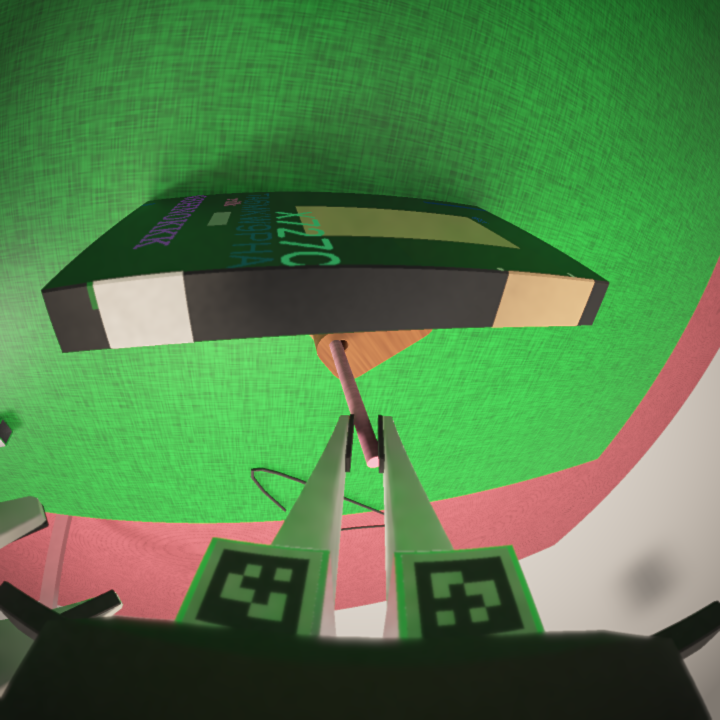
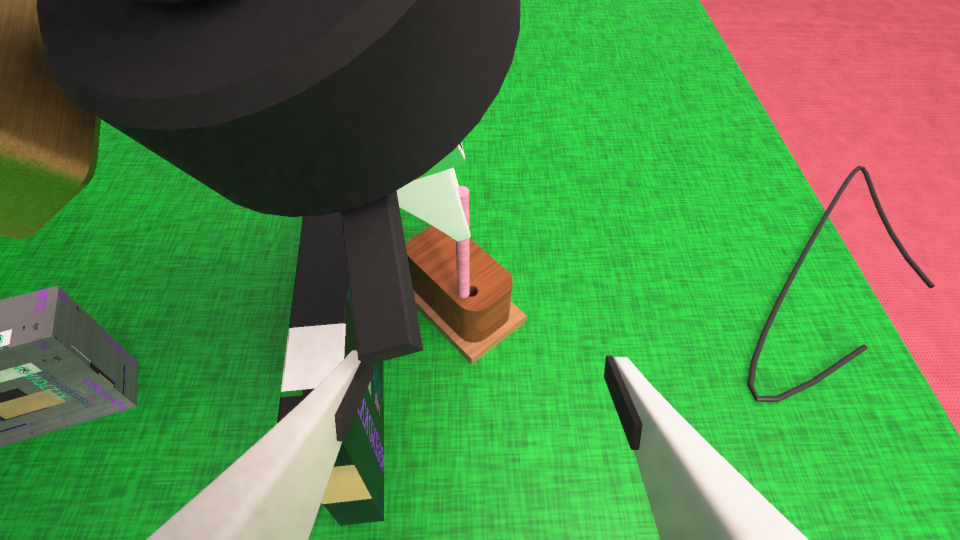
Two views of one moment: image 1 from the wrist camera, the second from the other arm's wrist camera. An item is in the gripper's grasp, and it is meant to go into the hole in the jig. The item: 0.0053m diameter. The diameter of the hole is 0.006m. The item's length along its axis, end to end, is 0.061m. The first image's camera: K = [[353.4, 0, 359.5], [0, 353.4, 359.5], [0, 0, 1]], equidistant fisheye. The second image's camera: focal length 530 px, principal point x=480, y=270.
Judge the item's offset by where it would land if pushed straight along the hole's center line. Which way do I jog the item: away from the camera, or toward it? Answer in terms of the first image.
away
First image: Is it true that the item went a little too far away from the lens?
No
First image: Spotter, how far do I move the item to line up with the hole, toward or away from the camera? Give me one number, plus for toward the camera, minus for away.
-4.8 mm
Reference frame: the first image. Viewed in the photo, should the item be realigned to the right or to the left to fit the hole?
Right
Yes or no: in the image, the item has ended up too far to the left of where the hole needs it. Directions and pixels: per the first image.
Yes
